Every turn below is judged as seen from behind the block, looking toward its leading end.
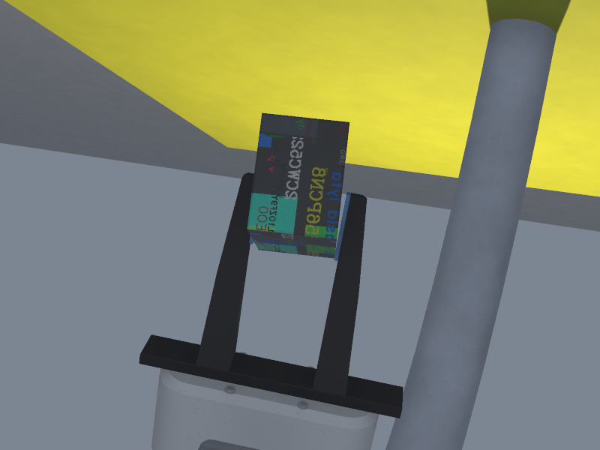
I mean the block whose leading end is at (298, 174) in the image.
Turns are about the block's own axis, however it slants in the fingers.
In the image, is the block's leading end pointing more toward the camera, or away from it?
Toward
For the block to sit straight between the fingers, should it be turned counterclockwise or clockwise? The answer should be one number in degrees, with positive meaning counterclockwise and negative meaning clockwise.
5
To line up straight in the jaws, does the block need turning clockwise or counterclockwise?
Counterclockwise
